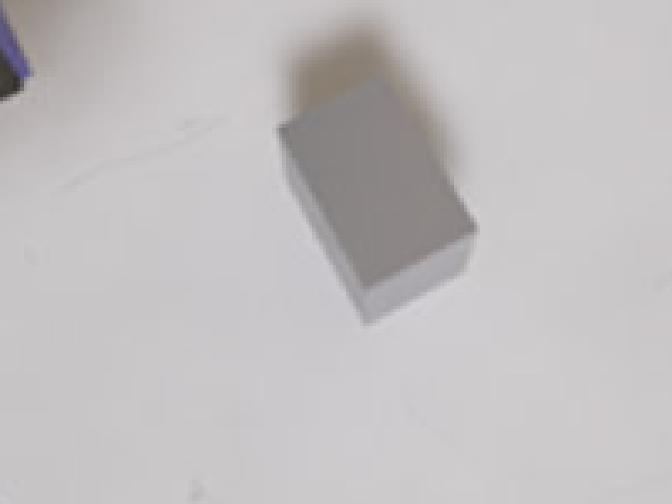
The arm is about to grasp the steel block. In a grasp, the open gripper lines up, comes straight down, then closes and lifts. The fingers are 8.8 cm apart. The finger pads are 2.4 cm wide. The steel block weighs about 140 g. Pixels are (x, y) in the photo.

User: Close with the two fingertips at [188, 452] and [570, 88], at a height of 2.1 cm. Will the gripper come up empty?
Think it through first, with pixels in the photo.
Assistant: Way in: clear.
The fingers overlap it by 0.6 cm from their tips.
Width at the pads: 2.4 cm
Once gripped, the pads press on it head-on.
Weight: about 140 g
Center of mass: [374, 203], 0.9 cm horizontally from the middle of where it's gripped
The pads can hold that.
Answer: No
